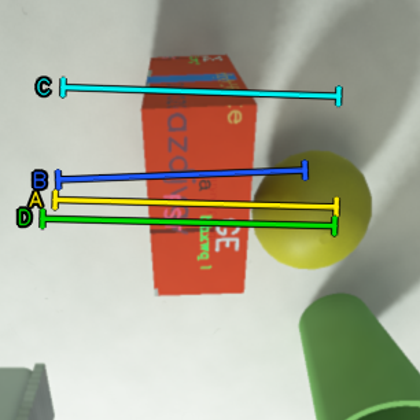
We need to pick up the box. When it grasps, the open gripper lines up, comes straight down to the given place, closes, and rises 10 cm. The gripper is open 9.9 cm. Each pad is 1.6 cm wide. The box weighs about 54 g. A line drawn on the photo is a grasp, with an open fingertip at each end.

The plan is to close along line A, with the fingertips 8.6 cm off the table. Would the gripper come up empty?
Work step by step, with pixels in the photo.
Open fingertips: (55, 199) and (336, 207)
Way in: clear.
The fingers overlap it by 0.7 cm from their tips.
Width at the pads: 3.5 cm
Once gripped, the pads press on it head-on.
Weight: about 54 g
Center of mass: (193, 165), 0.1 cm horizontally from the middle of where it's gripped
The pads can hold that.
Answer: No.
